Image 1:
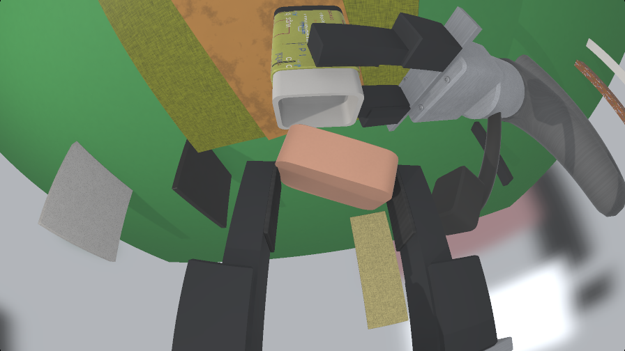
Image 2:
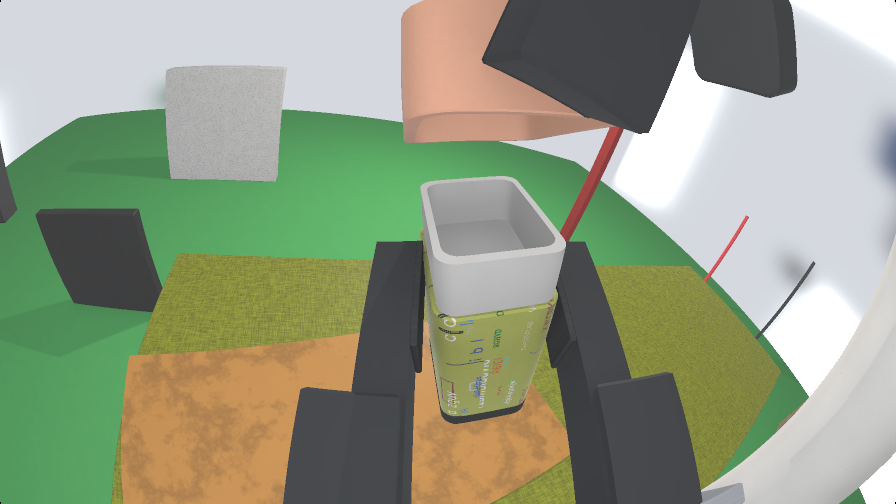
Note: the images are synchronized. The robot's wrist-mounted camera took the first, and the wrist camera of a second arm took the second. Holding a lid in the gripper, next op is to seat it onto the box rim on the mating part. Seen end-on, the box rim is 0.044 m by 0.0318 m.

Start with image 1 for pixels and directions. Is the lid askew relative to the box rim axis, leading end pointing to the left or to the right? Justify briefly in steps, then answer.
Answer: Leading end at x=340, y=155
10 mm back along its center line: x=335, y=174
If it were straight, that would be at x=342, y=175
The difference has a component of 7.8 px to the left
At about 2.16 px/mm, that's 7.8 / 2.16 = 3.6 mm
Its rear end leans asin(3.6 / 10) = 21° that way, so its leading end points to the right
Answer: Right
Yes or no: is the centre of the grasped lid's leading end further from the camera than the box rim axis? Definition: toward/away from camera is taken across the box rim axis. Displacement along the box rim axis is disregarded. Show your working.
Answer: Image 1: leading end at x=340, y=155, box rim at x=317, y=112
Image 2: leading end at x=492, y=131, box rim at x=484, y=209
Let g be the gap along the axis, d the offset away from image 1's camera, and s the offset to the right in image 1
s ≈ 8.5 mm
In image 1 it looks 21.2 mm out along the axis: 0.84 g + 0.55 d - 0.02 s = 21.2
In image 2 it looks 1.4 mm across the axis (right is positive): -0.91 d + 0.4 s = 1.4
Solving: g = 24.0 mm, d = 2.2 mm
Answer: Yes
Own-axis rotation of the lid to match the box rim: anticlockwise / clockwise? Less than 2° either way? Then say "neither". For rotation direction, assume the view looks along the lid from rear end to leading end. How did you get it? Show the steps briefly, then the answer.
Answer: Across its leading end, its midline runs from x=291, y=141 to x=388, y=170
Matched to the box rim, that would run from x=291, y=141 to x=388, y=170
So it's rolled about 0°
Answer: neither
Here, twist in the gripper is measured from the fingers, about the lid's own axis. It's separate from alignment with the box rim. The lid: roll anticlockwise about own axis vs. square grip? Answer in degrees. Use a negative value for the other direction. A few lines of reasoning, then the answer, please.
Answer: Across its leading end, its midline runs from x=291, y=141 to x=388, y=170
Square in the fingers, that would run from x=291, y=141 to x=389, y=170
So it's rolled about 0°
Answer: 0
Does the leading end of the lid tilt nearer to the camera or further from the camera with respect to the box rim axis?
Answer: Further
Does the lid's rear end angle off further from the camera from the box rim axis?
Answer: No
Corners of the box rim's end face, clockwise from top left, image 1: x=270, y=96, x=366, y=92, x=353, y=126, x=278, y=130
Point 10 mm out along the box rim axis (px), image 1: x=319, y=129
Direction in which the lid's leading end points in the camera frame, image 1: [0.29, -0.90, 0.32]
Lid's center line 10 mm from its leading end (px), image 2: x=490, y=86
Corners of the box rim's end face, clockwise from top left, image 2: x=419, y=182, x=512, y=175, x=572, y=250, x=435, y=266
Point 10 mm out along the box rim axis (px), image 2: x=485, y=175
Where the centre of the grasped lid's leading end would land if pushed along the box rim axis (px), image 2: x=488, y=226
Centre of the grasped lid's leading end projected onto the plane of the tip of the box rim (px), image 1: x=334, y=112
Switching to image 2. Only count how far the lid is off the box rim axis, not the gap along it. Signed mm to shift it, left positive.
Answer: 1.4 mm
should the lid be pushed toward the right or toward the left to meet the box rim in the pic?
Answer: toward the left
